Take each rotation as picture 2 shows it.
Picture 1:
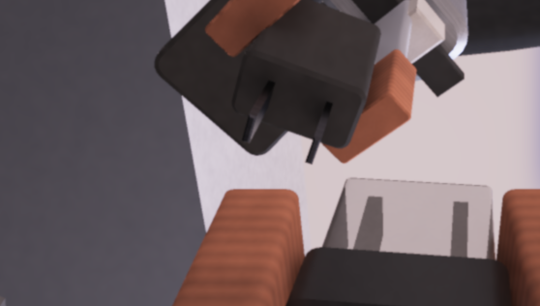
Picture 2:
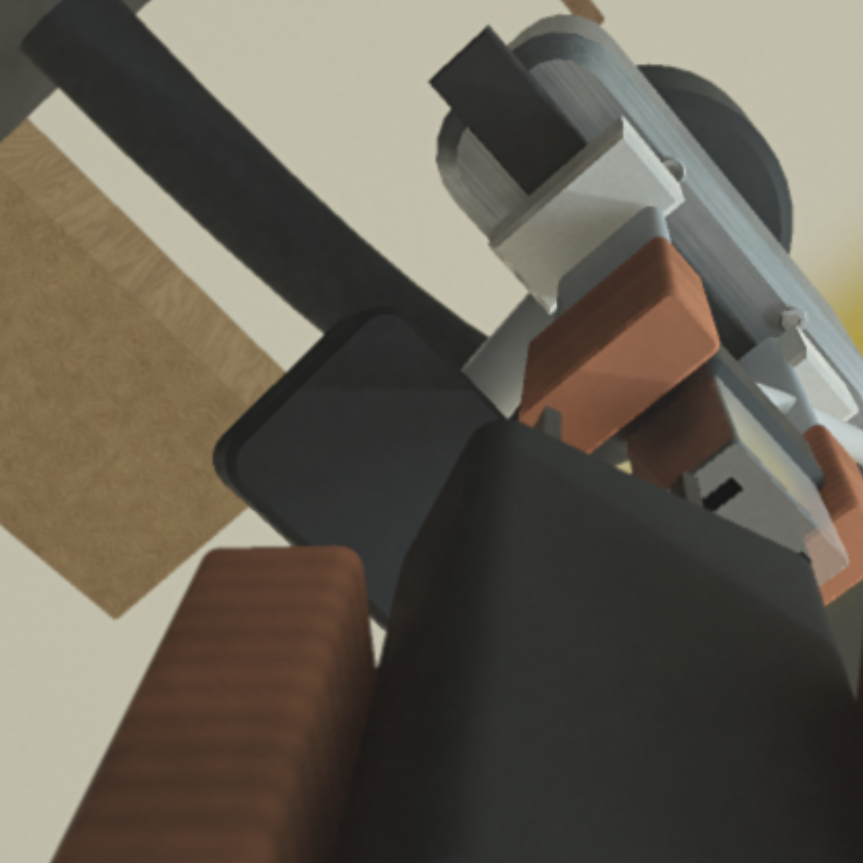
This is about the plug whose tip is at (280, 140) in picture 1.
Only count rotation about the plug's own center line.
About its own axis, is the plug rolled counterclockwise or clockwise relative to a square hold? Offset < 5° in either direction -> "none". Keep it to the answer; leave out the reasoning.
Clockwise
